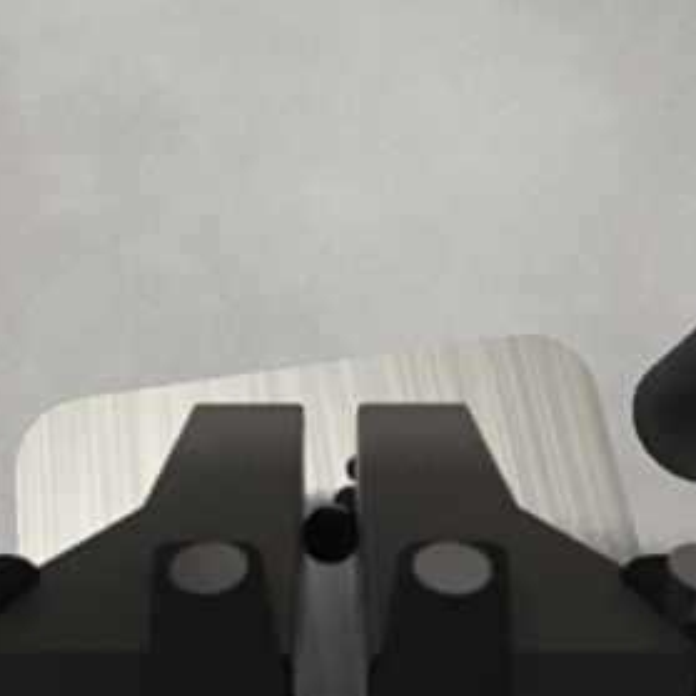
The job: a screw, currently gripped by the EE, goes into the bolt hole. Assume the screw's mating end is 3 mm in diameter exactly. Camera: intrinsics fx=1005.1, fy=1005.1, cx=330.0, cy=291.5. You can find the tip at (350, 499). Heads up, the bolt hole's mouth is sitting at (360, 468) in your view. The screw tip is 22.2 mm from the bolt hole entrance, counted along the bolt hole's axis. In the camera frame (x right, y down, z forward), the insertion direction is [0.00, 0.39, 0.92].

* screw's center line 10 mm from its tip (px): (340, 516)
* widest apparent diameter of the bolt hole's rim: 26 px
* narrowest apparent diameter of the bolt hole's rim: 26 px
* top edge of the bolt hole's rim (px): (360, 455)
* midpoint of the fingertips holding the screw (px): (330, 489)
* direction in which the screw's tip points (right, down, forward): [0.11, 0.06, 0.99]
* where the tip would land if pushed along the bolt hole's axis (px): (347, 537)

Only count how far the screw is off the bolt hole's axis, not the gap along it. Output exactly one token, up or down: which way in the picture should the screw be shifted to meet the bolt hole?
up

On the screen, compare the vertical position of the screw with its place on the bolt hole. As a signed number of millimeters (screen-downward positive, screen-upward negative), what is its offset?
+8.2 mm

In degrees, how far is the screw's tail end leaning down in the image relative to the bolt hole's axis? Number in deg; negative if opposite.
20

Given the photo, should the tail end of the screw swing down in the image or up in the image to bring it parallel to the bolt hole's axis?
up

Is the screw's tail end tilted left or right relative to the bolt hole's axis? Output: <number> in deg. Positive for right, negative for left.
-6
